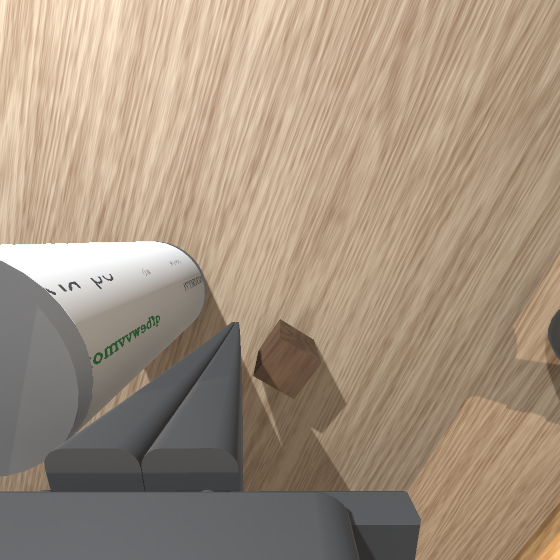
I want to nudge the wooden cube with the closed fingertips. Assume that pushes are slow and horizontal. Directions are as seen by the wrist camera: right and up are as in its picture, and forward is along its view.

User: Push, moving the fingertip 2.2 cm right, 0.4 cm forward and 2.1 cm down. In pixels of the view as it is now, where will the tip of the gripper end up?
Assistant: (267, 360)

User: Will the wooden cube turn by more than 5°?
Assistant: Yes
